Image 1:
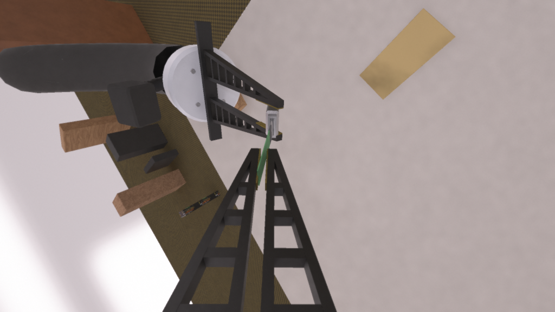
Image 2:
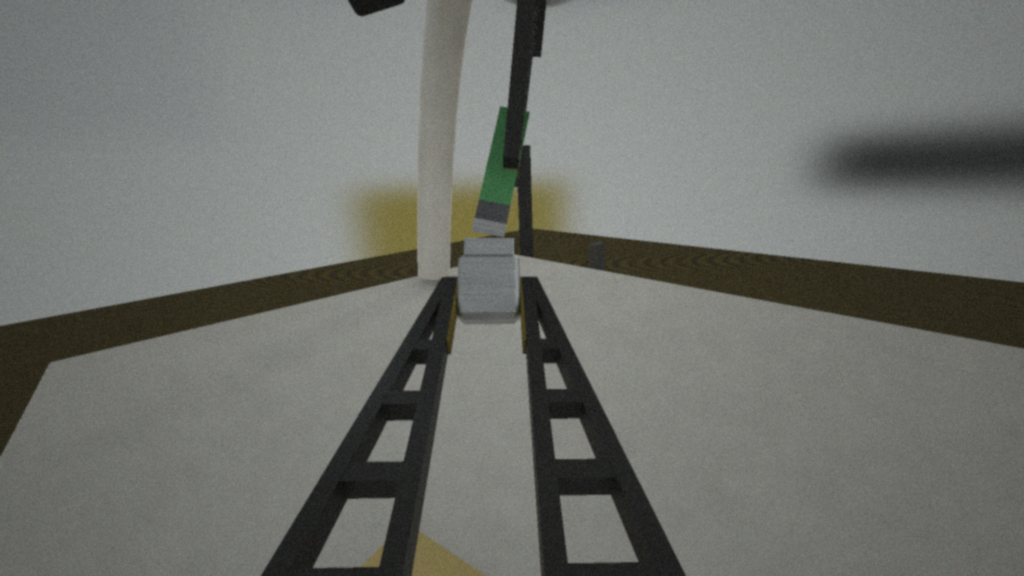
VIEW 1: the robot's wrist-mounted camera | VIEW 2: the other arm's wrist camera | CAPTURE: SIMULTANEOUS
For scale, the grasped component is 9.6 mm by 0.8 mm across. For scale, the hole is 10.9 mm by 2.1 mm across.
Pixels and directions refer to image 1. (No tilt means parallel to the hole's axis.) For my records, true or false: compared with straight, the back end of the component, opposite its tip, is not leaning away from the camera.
False
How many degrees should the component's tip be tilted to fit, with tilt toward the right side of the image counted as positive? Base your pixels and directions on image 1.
-5.9°
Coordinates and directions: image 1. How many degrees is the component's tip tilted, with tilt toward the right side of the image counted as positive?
5.9°
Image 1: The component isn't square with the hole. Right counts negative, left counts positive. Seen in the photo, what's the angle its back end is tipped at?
5.9°
